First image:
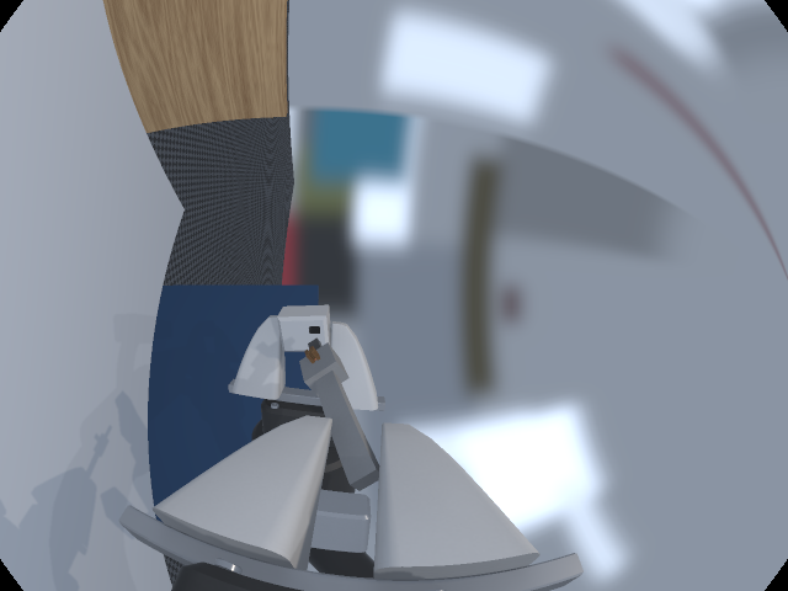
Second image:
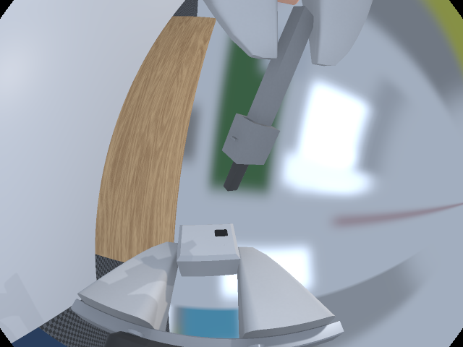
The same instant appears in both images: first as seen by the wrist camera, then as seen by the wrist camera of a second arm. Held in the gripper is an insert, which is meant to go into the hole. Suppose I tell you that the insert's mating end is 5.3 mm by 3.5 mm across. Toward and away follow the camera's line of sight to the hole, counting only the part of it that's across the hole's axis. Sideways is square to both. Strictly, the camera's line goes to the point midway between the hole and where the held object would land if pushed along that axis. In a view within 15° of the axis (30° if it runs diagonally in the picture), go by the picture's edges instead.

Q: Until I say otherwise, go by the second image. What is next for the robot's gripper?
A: Tilt the insert's rear end 16.3° left and 2.2° toward the camera, pivoting on its tip. Twist it 26.9° clockwise, as seen from its rear end. Shift the insert 2.5 mm left and 5.0 mm toward the camera. Then guide it straight in.
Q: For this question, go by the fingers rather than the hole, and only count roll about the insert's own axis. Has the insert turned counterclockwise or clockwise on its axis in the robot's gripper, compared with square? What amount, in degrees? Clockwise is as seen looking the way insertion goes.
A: Can't tell exactly from this view: probably between 17.0° counterclockwise and 45.0° counterclockwise. I'd look again from closer, or from another side.
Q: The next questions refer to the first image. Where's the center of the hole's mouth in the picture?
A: [314, 330]
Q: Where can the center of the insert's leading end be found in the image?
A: [314, 343]
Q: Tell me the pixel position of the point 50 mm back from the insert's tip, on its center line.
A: [341, 418]
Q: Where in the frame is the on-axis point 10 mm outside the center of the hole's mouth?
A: [311, 339]
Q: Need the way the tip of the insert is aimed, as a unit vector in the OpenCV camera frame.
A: [-0.39, -0.33, 0.86]
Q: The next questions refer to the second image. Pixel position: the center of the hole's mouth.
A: [221, 232]
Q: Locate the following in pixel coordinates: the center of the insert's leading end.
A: [230, 188]
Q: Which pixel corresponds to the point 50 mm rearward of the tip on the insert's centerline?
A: [282, 67]
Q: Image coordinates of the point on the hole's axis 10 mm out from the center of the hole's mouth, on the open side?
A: [221, 217]
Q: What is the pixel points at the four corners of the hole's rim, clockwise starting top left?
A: [214, 229], [226, 229], [228, 236], [215, 236]
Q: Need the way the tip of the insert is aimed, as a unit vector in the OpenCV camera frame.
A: [-0.35, 0.83, 0.43]
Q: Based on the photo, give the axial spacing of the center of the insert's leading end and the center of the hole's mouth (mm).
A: 22.2 mm
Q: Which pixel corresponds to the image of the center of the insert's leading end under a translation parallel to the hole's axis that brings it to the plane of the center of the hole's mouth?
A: [226, 225]
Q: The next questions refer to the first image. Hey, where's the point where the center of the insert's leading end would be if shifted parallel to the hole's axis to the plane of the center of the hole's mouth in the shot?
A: [319, 322]
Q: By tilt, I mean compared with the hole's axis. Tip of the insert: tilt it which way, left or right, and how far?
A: 15.6° to the right
